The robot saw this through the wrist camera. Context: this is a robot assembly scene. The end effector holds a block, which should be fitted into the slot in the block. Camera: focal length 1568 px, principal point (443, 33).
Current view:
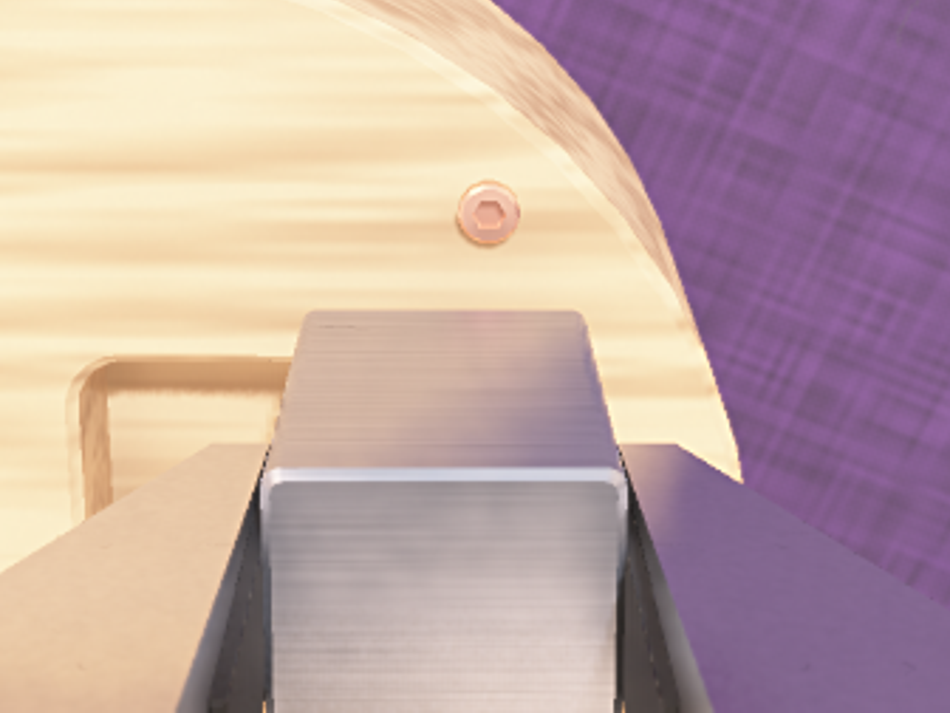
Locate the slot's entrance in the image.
(239, 512)
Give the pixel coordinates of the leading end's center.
(443, 440)
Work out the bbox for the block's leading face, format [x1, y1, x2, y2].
[308, 314, 578, 563]
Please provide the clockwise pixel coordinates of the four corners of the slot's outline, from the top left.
(73, 365), (396, 367), (398, 653), (90, 651)
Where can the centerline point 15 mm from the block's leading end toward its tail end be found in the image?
(443, 535)
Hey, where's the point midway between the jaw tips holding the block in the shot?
(443, 508)
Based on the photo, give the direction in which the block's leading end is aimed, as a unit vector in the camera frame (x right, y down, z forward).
[0.00, -0.18, 0.98]
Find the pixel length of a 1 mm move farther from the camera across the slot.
10.3
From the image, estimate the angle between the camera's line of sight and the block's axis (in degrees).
25
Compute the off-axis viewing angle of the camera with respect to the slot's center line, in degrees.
31
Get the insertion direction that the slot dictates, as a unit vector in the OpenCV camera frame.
[0.01, -0.23, 0.97]
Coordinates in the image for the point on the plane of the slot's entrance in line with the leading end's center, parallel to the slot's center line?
(445, 375)
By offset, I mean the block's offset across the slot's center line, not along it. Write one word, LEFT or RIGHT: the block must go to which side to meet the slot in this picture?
LEFT
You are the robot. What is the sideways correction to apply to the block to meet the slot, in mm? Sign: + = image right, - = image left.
-16 mm
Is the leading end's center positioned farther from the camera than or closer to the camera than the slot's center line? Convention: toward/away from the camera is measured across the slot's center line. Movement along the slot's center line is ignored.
closer
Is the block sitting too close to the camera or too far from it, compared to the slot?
Too close
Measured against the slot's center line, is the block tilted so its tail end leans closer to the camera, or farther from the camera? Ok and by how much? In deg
3° closer
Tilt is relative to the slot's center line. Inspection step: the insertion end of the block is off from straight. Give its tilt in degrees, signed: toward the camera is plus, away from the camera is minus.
-3°
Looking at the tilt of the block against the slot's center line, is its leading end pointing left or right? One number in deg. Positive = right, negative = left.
0
